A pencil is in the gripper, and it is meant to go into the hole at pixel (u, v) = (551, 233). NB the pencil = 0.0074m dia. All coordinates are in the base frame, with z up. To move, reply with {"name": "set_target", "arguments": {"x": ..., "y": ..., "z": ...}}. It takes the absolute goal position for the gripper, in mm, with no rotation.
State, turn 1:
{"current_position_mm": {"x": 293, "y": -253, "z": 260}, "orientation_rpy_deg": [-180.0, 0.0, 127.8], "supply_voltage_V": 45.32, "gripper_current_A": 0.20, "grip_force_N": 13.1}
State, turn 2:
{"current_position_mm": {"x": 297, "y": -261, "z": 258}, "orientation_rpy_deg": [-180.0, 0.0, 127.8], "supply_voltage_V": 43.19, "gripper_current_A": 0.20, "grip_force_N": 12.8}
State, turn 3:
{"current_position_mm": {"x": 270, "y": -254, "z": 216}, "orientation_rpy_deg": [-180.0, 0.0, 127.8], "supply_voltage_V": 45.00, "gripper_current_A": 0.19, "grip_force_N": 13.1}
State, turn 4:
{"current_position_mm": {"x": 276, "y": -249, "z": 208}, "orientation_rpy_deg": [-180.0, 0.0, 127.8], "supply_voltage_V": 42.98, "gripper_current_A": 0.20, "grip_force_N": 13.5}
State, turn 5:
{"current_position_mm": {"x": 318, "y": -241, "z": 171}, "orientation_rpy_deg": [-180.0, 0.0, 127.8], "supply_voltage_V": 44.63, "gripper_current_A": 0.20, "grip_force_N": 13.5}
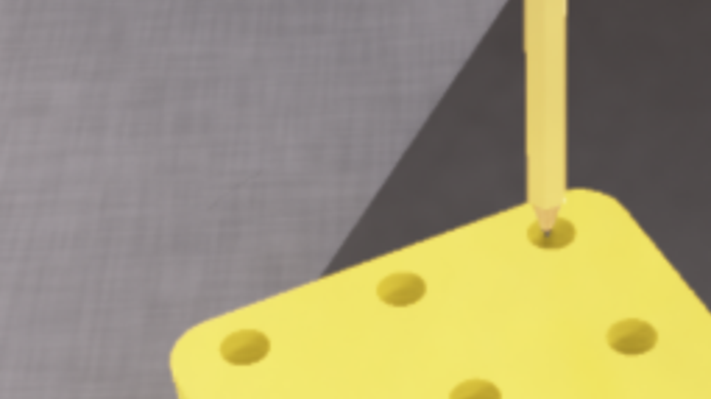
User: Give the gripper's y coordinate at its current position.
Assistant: -241
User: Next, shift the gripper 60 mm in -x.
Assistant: {"name": "set_target", "arguments": {"x": 258, "y": -241, "z": 171}}
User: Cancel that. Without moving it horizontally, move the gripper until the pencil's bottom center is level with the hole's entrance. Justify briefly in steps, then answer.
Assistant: Now at {"x": 318, "y": -241, "z": 171}
Move by {"x": 0, "y": 0, "z": -11}
x: 318 + 0 = 318
y: -241 + 0 = -241
z: 171 - 11 = 160
Answer: {"name": "set_target", "arguments": {"x": 318, "y": -241, "z": 160}}
